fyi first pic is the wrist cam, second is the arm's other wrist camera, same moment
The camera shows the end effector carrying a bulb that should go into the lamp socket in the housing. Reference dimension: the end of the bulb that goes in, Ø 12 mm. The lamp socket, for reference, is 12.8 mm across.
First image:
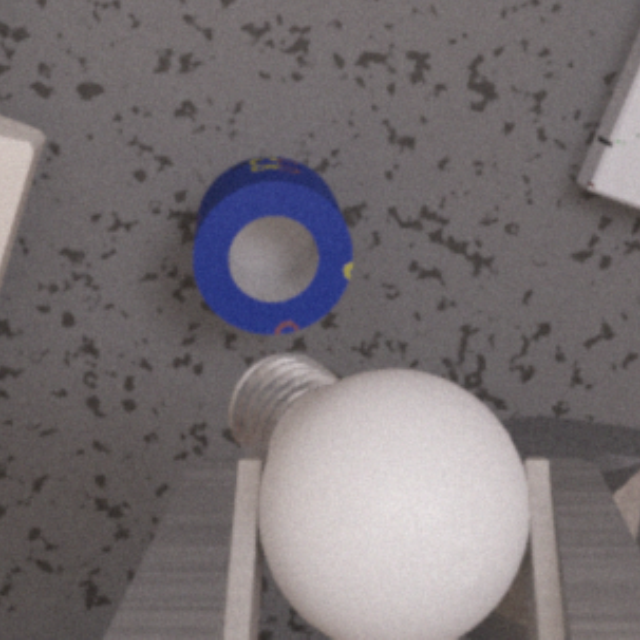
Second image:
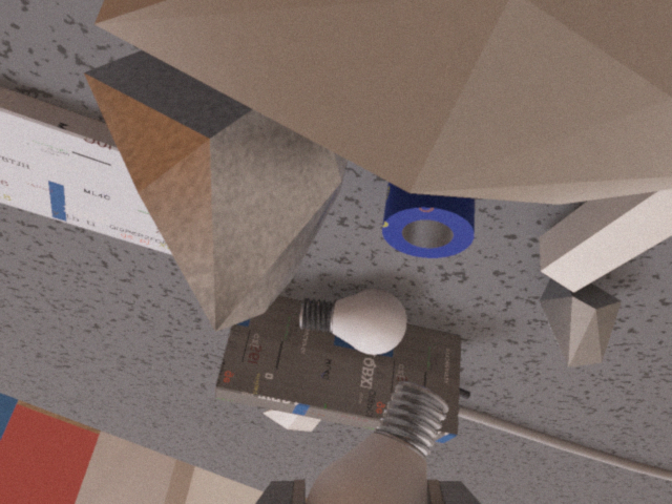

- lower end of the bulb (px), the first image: [277, 403]
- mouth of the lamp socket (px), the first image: [273, 259]
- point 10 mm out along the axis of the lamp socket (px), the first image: [277, 281]
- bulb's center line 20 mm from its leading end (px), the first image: [361, 477]
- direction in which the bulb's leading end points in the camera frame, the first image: [-0.47, -0.13, 0.87]
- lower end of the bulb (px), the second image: [423, 395]
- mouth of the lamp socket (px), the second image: [427, 234]
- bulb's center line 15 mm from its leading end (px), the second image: [392, 463]
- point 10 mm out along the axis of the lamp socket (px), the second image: [424, 269]
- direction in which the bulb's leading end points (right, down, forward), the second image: [0.47, -0.77, 0.42]
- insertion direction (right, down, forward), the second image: [0.14, -0.85, 0.51]
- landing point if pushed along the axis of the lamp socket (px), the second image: [435, 228]
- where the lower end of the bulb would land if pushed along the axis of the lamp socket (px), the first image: [263, 281]
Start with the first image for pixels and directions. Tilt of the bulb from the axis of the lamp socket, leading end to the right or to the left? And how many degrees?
left, 20°
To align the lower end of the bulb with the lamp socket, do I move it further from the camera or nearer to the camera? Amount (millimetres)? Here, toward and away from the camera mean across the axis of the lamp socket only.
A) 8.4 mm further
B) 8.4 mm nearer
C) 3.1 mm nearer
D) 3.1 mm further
C
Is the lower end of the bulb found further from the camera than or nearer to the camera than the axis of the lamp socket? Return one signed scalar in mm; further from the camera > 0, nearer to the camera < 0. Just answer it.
3.1
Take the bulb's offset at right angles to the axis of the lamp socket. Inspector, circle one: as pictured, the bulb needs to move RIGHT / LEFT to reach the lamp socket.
Right
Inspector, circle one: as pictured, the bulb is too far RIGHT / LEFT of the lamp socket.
Left
